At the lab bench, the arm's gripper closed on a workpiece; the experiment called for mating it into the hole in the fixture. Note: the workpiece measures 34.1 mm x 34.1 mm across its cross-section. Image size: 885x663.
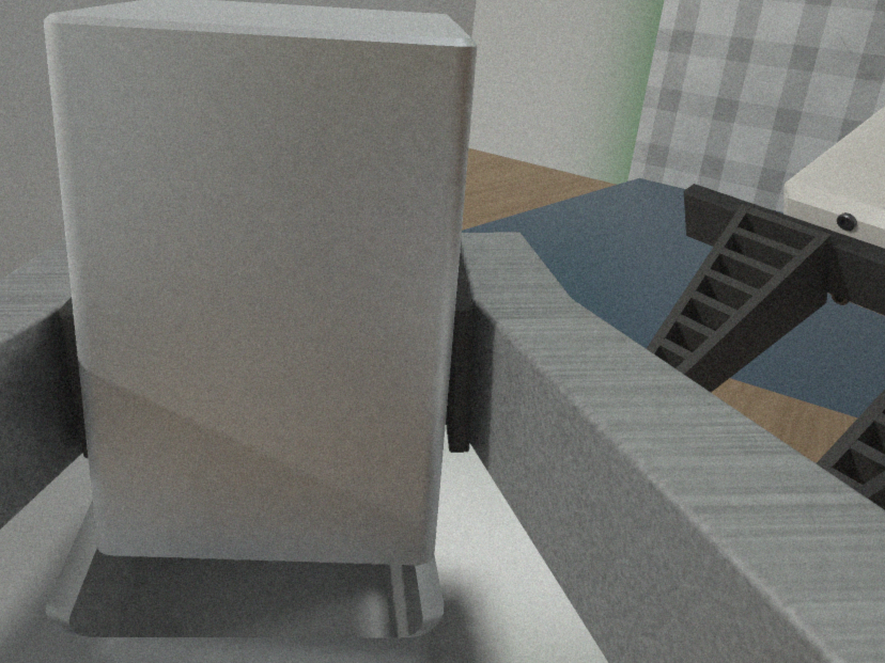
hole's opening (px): [263, 508]
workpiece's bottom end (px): [286, 464]
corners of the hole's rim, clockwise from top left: [140, 424], [398, 433], [428, 622], [60, 621]
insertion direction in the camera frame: [-0.11, 0.94, 0.33]
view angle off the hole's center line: 53°
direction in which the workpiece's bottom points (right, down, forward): [-0.06, 0.93, 0.35]
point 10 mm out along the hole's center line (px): [266, 436]
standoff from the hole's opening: 6 mm
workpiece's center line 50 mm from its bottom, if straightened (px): [313, 34]
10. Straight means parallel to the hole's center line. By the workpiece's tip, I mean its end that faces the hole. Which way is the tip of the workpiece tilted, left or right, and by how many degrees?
Right, 3 degrees
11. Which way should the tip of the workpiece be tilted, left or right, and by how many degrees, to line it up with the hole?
Left, 3 degrees
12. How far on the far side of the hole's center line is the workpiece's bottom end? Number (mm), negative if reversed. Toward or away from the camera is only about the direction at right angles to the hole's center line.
+1
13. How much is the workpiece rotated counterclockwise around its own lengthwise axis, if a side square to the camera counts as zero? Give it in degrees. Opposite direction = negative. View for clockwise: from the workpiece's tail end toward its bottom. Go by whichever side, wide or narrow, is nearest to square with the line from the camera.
-7
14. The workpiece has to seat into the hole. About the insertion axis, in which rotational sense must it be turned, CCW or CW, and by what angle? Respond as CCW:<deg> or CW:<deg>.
CCW:5
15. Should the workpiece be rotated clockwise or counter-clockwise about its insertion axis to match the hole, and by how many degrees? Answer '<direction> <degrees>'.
counter-clockwise 5
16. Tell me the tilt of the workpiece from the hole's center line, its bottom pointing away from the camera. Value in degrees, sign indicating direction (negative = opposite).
+1
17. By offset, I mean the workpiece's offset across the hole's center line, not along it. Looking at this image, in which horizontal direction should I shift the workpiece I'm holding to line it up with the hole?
To the left.
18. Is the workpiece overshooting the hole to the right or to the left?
right
